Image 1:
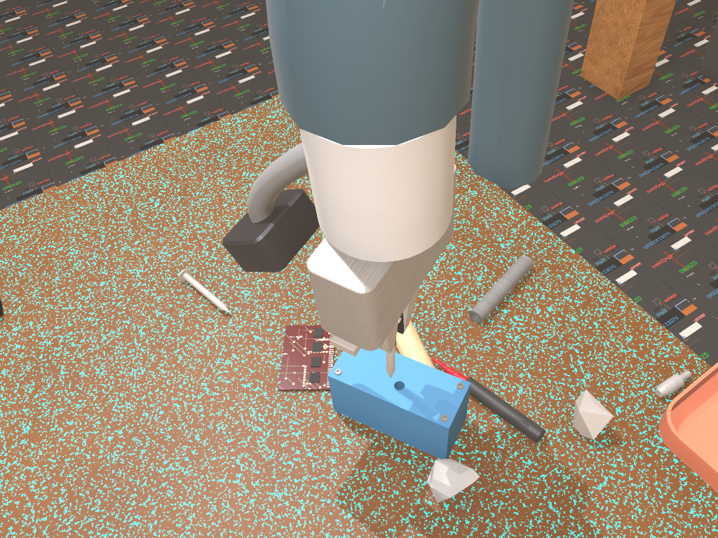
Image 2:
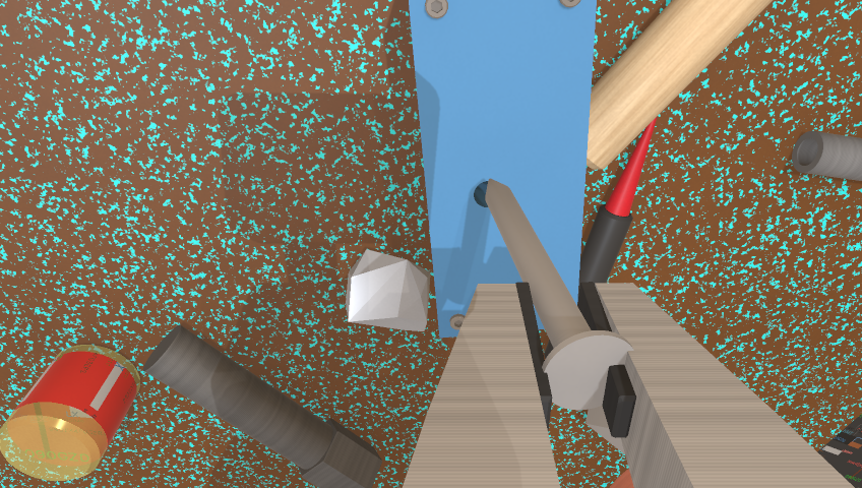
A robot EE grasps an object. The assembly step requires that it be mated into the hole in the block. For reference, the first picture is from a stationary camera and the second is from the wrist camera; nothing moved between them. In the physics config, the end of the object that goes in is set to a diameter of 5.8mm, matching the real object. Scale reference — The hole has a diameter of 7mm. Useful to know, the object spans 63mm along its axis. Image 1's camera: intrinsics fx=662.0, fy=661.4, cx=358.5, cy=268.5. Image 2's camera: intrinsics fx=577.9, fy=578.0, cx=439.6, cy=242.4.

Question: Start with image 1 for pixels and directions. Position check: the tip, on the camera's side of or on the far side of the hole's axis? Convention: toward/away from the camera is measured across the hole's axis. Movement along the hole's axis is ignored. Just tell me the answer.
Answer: far side

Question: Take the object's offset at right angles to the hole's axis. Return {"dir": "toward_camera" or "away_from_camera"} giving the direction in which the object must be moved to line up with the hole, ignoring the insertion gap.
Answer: {"dir": "toward_camera"}

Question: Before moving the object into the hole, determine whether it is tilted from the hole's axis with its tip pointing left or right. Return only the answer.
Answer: left

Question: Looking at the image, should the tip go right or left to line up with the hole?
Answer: right

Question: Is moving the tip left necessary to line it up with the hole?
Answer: no

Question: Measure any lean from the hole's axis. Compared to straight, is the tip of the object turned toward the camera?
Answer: Yes

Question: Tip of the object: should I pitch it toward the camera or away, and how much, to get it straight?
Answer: Away, 5°

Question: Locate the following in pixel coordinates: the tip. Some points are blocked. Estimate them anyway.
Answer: (390, 377)

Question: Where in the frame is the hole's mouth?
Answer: (399, 385)

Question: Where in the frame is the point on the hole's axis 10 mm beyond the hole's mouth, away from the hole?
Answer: (399, 378)

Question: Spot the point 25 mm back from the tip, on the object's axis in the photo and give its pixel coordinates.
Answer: (390, 354)

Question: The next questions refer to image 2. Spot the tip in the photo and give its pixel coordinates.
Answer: (490, 180)

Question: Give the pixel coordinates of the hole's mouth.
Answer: (488, 194)

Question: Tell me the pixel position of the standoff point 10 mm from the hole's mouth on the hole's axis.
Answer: (493, 213)

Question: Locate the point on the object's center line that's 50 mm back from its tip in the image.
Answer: (559, 314)

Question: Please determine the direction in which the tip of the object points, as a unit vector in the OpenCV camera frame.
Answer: [-0.13, -0.49, 0.86]

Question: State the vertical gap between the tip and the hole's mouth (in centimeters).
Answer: 0.61 cm

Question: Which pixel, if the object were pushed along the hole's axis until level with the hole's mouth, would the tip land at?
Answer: (487, 169)

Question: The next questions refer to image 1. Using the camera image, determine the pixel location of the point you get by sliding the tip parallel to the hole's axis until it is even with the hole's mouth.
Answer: (390, 382)

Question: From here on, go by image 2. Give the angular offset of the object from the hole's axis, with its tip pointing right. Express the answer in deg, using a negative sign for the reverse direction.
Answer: -5

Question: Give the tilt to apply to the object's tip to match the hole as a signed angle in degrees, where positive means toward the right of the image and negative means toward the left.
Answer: +5°
